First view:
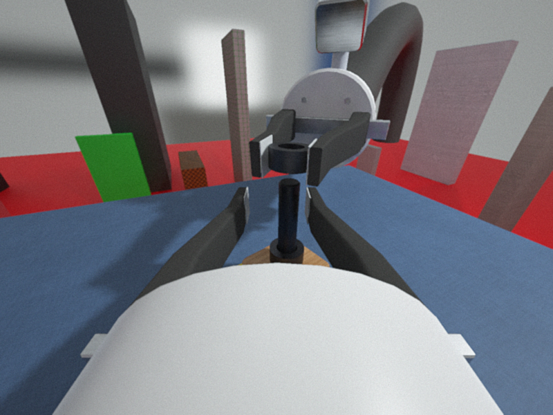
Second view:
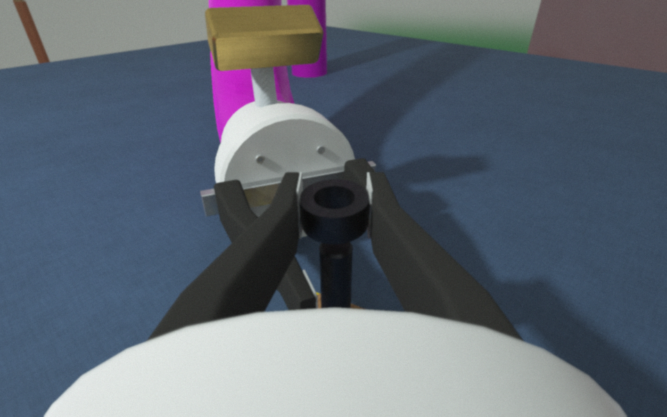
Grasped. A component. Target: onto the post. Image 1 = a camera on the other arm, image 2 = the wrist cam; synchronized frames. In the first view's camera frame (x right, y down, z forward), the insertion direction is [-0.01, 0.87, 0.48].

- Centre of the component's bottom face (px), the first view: [289, 167]
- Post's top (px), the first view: [289, 181]
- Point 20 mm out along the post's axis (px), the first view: [291, 145]
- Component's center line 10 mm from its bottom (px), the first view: [291, 148]
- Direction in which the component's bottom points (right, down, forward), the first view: [-0.04, 0.88, 0.46]
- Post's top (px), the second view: [336, 245]
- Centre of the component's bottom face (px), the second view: [334, 223]
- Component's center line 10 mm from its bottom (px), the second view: [334, 199]
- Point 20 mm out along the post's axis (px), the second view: [336, 198]
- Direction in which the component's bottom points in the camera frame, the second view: [0.02, 0.82, 0.58]
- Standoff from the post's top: 0.87 cm
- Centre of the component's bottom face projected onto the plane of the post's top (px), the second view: [334, 242]
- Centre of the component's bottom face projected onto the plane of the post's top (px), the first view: [289, 182]
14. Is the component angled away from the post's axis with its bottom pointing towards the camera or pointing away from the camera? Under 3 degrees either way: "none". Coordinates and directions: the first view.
none
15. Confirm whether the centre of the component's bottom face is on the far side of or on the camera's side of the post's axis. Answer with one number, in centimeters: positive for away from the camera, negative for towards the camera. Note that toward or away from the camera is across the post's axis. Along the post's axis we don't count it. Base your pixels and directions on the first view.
-0.17
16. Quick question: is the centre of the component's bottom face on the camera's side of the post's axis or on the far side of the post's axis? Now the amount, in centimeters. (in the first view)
0.17 cm to the camera's side
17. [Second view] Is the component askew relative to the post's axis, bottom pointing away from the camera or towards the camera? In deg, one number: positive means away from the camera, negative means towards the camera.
1.8
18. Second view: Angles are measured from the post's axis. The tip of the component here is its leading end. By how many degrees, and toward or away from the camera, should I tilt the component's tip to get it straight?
1.8 degrees, toward the camera.
